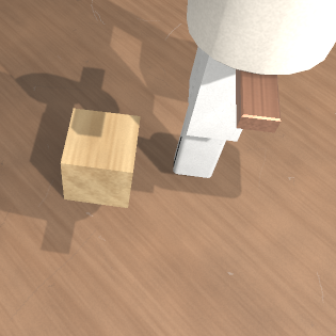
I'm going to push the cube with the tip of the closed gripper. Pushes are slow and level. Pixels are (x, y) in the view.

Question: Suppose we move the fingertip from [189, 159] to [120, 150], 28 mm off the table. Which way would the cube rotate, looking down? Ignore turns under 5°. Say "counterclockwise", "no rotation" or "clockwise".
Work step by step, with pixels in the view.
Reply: In the view, it goes mostly left.
The center of mass is at [101, 159]. Projected to the push's height, it's at [101, 147].
The push's line passes through the center of mass.
Pushing left, through the center of mass, slides it with almost no turn.
Answer: no rotation
